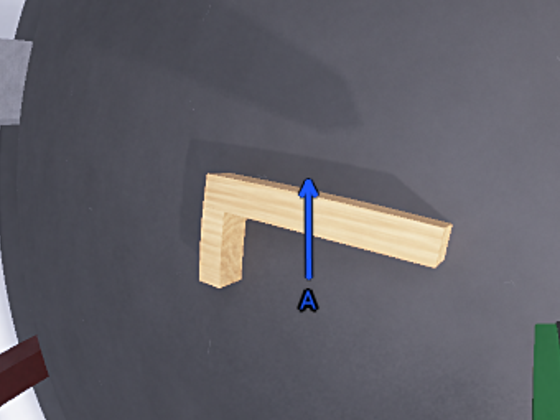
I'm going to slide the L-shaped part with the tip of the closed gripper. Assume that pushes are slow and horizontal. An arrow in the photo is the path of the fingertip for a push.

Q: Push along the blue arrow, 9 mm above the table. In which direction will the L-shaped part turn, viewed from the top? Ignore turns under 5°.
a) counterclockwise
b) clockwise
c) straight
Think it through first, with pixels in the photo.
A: The push goes from [308, 277] to [308, 181].
In the photo, it goes mostly up.
The center of mass is at [287, 219].
The push's line passes right of the center of mass.
Pushing up, right of the center of mass, turns it counterclockwise.
Answer: a
